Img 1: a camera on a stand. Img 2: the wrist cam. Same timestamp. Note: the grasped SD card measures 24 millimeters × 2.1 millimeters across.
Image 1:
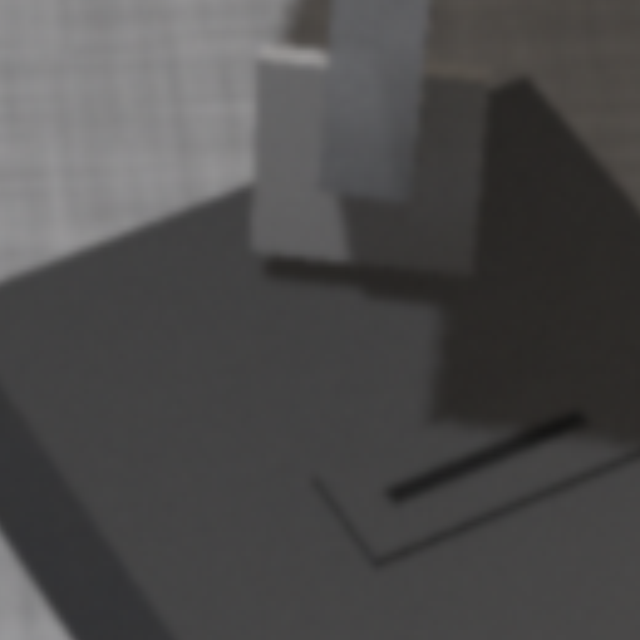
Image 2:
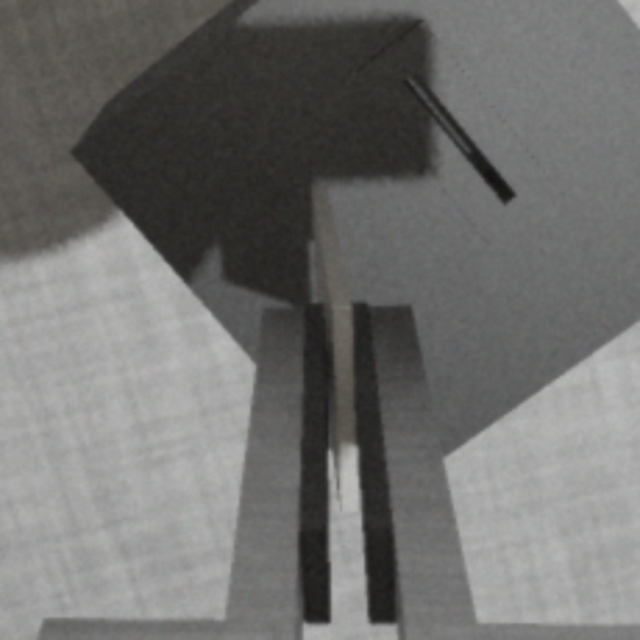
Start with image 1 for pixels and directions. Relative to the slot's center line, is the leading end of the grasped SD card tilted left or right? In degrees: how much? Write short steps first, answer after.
Leading end at (361, 257)
10 mm back along its center line: (365, 198)
If it were straight, that would be at (366, 195)
The difference has a component of 0.8 px left
At about 9.36 px/mm, that's 0.8 / 9.36 = 0.1 mm
Its rear end leans asin(0.1 / 10) = 1° that way, so its leading end points right
Answer: right, 1 degree

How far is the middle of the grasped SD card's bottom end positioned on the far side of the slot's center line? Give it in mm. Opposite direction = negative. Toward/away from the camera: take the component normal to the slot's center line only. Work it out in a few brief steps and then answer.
Image 1: leading end at (361, 257), slot at (487, 456)
Image 2: leading end at (322, 263), slot at (460, 139)
Let g be the gap along the axis, d the offset away from image 1's camera, and s the offset to the right in image 1
s ≈ -15.2 mm
In image 1 it looks 20.1 mm out along the axis: 0.64 g + 0.77 d + 0.02 s = 20.1
In image 2 it looks -26.3 mm across the axis (right is positive): -0.89 d + 0.46 s = -26.3
Solving: g = 5.8 mm, d = 21.7 mm
Answer: 21.7

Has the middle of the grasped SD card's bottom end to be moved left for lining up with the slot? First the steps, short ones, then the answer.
Leading end at (361, 257), slot at (487, 456)
Gap along the axis ≈ 5.6 mm
Pushed straight in, it lands at (359, 291)
Its miss has a component of 142.0 px left
Scale that way ≈ 9.34 px/mm
Offset = 142.0 / 9.34 = 15.2 mm
Answer: no

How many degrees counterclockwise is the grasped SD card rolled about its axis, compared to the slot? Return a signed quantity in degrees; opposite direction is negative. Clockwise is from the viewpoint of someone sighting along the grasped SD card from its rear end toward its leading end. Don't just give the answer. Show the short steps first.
Across its leading end, its midline runs from (252, 245) to (472, 269)
Matched to the slot, that would run from (265, 297) to (456, 217)
So it's rolled about 36° clockwise
Answer: -36
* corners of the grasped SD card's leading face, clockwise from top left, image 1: (253, 237), (473, 261), (471, 276), (250, 252)
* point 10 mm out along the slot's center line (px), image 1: (493, 396)
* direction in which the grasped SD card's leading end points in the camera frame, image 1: [0.07, 0.68, 0.73]
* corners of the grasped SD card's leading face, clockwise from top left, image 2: (311, 184), (326, 183), (332, 339), (318, 340)
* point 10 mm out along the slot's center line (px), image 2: (476, 164)
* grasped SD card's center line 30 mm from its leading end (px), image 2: (344, 399)
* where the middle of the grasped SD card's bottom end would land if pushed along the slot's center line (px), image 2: (320, 245)

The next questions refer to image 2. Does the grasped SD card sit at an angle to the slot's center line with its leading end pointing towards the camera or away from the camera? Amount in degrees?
towards, 1 degree

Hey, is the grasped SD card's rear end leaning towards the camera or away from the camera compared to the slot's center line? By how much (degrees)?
away, 1 degree
